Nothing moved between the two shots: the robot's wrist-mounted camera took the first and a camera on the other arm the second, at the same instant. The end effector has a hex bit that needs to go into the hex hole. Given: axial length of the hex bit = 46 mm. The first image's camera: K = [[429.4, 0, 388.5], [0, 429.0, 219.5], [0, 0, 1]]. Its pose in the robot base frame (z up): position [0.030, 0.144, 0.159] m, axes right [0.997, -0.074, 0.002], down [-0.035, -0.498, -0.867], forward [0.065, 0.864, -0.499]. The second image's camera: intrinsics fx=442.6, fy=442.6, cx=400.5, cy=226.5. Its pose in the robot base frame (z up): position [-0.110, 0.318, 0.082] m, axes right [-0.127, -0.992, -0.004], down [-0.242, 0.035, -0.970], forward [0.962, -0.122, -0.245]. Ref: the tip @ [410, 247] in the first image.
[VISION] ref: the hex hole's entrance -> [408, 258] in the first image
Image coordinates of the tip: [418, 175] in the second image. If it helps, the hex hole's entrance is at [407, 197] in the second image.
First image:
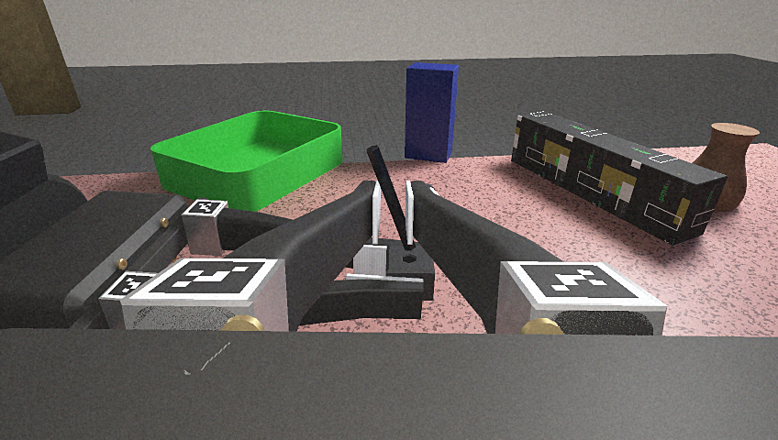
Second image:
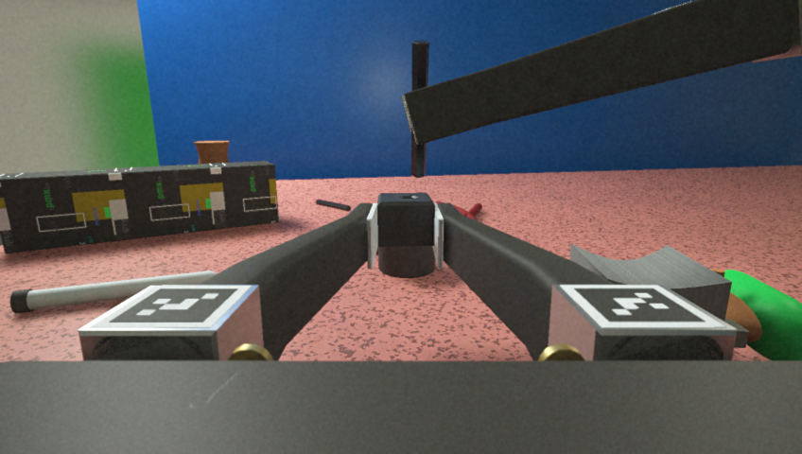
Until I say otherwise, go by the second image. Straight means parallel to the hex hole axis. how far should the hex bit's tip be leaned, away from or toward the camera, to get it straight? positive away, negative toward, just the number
-19.3°
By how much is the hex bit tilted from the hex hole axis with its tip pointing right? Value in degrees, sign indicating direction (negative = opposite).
-0.3
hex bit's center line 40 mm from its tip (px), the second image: [420, 61]
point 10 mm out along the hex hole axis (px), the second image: [407, 169]
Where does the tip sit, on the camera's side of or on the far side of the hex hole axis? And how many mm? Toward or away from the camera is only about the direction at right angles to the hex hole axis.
far side, 0.5 mm
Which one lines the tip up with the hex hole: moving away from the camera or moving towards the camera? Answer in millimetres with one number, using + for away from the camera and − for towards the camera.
-0.5
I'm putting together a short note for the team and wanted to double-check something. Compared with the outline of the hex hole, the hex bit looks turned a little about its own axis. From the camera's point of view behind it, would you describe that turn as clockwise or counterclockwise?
Counterclockwise
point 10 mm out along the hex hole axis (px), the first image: [409, 238]
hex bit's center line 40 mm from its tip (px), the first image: [377, 162]
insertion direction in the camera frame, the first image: [0.00, 0.87, 0.50]
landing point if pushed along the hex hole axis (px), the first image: [409, 263]
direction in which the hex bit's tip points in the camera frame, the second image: [0.01, 0.83, 0.55]
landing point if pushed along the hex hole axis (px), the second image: [418, 196]
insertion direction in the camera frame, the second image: [0.00, 0.97, 0.24]
